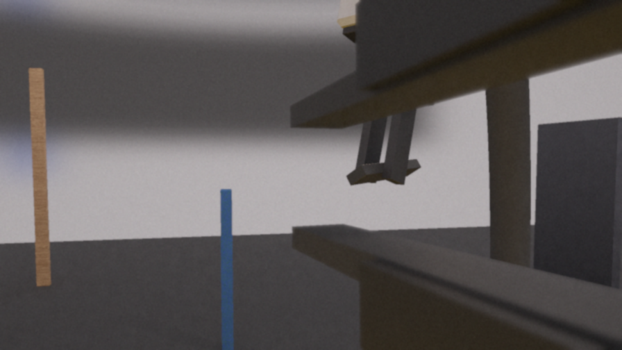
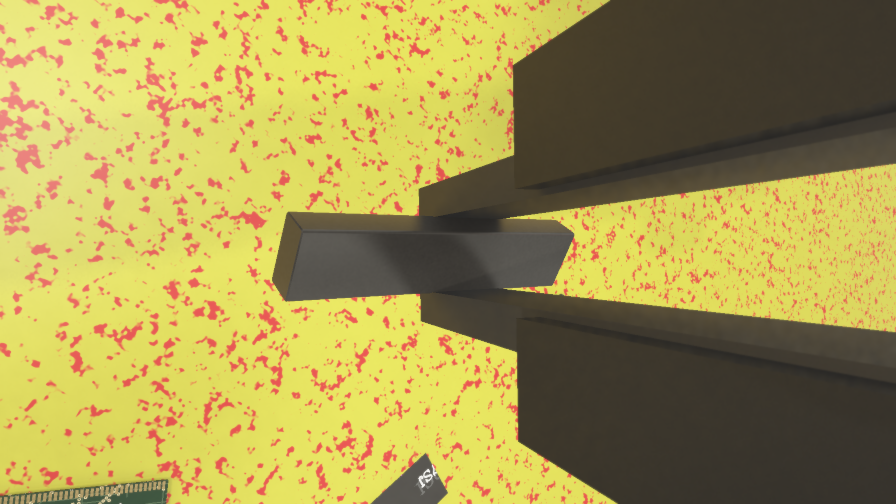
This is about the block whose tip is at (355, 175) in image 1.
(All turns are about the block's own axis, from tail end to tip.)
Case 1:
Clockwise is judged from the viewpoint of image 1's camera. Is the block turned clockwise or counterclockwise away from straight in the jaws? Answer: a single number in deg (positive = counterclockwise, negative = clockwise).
31
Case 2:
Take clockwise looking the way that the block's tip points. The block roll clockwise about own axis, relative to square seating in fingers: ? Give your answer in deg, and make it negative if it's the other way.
31
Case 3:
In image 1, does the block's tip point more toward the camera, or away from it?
toward
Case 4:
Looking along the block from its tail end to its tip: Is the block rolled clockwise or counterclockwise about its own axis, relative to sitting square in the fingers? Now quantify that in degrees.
clockwise, 31°
